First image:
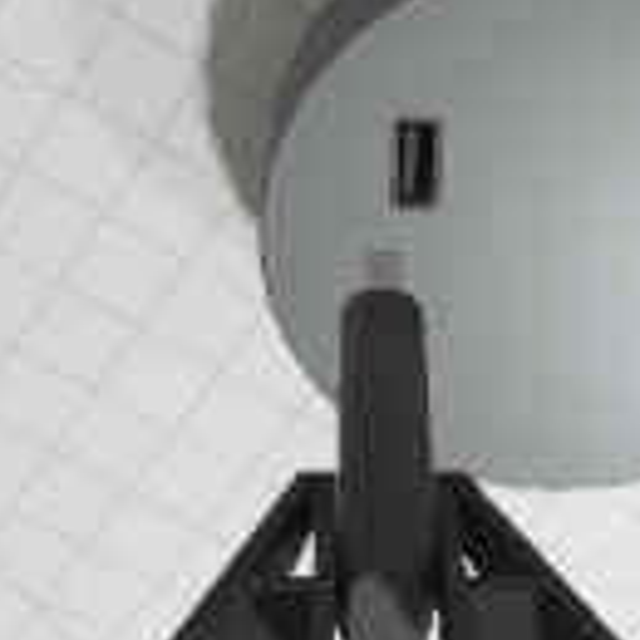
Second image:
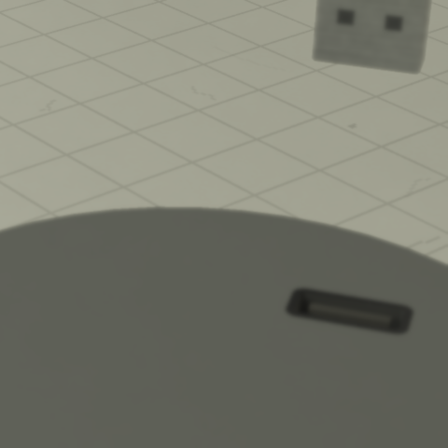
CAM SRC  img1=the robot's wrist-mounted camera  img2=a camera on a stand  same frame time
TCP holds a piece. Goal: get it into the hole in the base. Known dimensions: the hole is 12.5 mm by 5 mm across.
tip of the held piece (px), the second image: (368, 60)
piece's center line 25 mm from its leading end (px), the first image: (382, 427)
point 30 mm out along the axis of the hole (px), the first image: (424, 285)
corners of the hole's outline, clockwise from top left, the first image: (399, 121), (436, 122), (433, 204), (397, 204)
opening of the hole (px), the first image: (416, 163)
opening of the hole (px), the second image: (349, 310)
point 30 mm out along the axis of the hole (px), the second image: (374, 76)
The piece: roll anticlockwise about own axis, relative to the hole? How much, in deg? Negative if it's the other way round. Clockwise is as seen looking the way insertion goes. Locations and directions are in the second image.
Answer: 0
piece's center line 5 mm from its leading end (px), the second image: (372, 18)
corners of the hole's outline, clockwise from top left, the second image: (301, 291), (405, 309), (399, 330), (292, 311)
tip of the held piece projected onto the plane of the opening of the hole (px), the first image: (378, 172)
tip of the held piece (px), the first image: (380, 293)
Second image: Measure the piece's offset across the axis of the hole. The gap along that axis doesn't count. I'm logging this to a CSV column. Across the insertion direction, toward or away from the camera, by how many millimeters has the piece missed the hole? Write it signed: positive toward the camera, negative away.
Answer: -5
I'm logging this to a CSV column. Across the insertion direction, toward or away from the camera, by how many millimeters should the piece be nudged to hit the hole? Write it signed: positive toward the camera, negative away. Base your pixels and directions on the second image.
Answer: 5
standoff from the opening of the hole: 30 mm
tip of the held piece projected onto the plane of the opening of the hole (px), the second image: (344, 288)
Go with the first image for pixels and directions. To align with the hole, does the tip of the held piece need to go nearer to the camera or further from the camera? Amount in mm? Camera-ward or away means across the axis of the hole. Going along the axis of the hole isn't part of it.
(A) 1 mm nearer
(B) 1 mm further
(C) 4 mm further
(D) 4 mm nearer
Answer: A
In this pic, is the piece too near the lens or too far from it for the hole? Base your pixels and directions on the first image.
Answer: Too far
